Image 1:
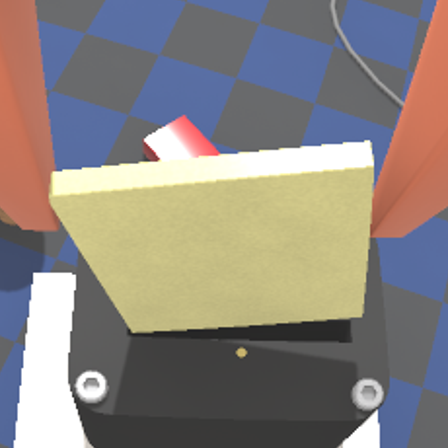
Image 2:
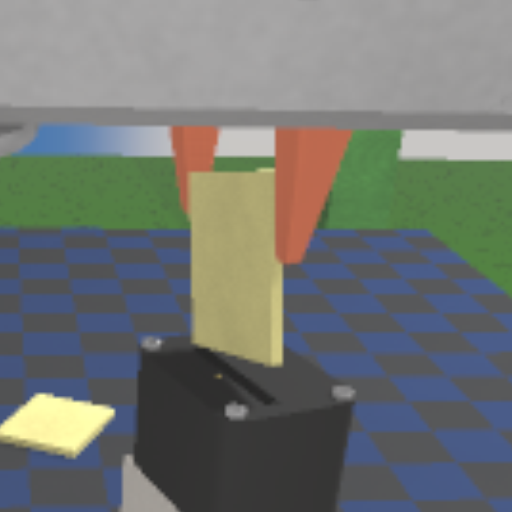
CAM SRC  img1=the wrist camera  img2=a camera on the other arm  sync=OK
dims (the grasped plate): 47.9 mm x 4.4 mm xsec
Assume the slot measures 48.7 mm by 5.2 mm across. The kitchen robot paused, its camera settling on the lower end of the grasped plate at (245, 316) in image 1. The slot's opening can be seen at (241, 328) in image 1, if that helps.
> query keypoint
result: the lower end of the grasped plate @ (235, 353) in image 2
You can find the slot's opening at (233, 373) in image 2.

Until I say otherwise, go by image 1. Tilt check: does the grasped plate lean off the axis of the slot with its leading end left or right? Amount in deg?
Right, 12°

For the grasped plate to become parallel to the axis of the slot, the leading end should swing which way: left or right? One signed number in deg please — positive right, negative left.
-12

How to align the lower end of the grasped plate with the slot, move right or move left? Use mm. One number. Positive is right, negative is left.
-0.1

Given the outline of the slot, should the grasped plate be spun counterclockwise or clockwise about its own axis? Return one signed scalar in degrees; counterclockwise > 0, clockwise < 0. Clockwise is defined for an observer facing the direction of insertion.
-1
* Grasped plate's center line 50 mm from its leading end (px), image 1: (212, 191)
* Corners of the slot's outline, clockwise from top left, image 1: (128, 313), (350, 320), (351, 342), (127, 335)
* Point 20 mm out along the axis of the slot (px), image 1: (253, 291)
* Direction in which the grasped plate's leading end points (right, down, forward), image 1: [0.22, 0.50, 0.83]
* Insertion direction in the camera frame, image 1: [0.00, 0.51, 0.86]
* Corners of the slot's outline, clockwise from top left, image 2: (191, 348), (204, 346), (279, 402), (265, 404)
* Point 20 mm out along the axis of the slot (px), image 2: (239, 316)
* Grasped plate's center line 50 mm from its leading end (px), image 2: (233, 193)
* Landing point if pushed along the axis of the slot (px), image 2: (233, 373)
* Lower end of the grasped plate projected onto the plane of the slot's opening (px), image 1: (241, 328)

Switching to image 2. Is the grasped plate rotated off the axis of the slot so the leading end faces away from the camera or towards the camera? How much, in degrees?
Towards, 11°
